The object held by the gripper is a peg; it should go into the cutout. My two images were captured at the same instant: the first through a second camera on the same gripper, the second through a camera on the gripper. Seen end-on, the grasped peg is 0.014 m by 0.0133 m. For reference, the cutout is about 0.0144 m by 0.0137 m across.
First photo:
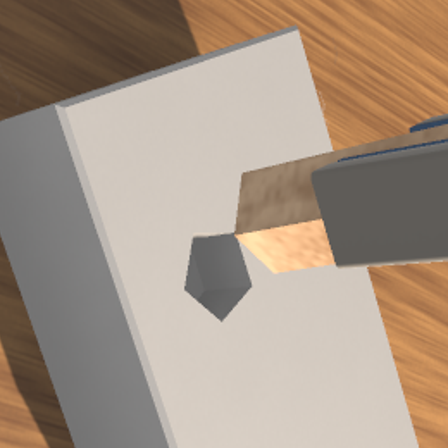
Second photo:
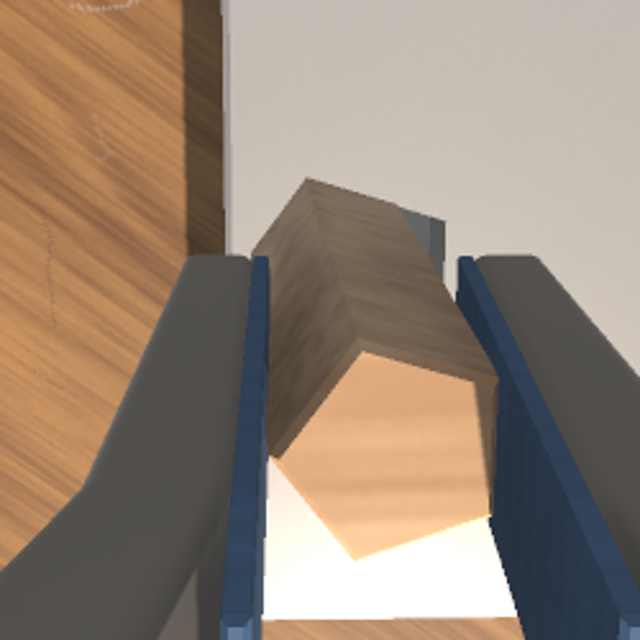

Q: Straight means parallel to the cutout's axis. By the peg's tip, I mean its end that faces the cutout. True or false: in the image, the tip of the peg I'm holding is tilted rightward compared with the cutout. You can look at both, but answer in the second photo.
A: False
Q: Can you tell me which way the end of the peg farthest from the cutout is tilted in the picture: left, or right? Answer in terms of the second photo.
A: Right
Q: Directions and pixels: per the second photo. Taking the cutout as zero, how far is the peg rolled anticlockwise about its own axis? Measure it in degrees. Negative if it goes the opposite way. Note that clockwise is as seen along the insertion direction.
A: 0
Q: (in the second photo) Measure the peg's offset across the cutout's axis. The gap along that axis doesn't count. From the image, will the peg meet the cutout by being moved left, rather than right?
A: No
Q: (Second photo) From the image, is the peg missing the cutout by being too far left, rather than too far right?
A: Yes
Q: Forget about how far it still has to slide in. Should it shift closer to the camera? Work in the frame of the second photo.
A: No
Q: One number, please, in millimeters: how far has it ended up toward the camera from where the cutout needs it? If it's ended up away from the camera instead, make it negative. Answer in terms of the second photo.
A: +11 mm
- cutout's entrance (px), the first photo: (218, 272)
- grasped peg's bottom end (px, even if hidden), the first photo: (265, 218)
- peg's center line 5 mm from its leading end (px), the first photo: (294, 213)
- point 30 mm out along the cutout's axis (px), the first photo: (372, 254)
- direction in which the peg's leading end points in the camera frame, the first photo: [-0.69, 0.09, 0.71]
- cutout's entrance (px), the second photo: (391, 258)
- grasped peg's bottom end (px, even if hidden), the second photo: (330, 249)
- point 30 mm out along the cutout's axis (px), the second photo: (432, 383)
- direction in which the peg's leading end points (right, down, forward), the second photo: [-0.06, -0.19, 0.98]
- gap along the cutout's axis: 21 mm
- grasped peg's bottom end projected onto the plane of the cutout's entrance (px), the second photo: (319, 184)
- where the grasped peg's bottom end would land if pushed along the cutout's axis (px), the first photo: (162, 235)
